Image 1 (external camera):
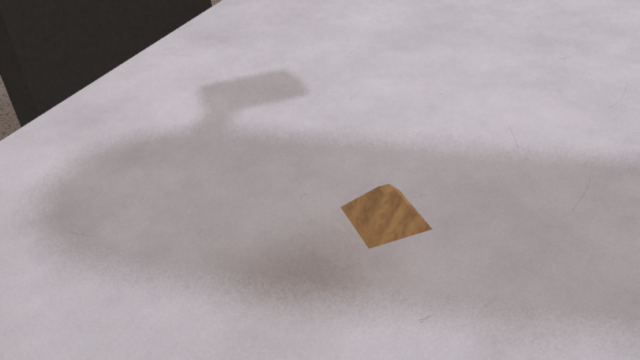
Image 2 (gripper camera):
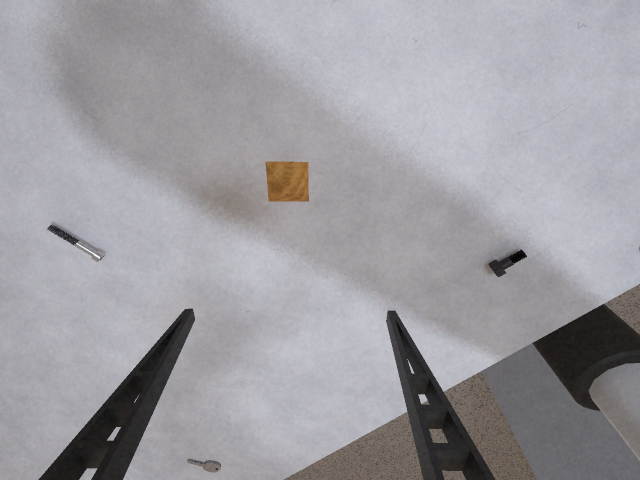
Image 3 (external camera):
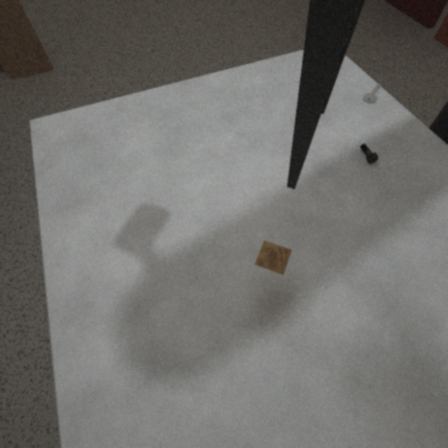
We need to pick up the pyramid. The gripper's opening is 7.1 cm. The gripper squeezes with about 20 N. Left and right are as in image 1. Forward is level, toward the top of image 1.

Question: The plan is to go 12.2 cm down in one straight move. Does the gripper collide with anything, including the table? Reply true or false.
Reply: false
